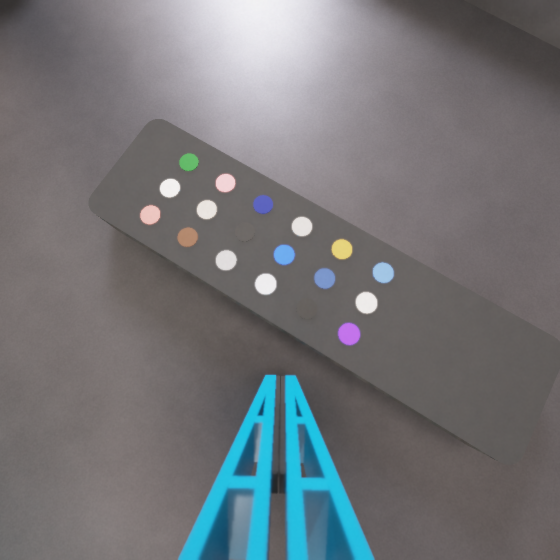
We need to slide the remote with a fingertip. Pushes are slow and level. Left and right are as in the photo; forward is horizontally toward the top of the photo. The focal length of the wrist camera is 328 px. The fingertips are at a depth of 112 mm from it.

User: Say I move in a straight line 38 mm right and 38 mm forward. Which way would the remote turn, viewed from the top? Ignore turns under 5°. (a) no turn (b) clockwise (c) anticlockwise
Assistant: c

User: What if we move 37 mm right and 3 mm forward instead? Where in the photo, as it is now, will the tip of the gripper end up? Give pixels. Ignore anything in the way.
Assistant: (388, 375)

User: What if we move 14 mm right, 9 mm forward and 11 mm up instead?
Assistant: (324, 356)

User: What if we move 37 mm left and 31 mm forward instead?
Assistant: (177, 293)
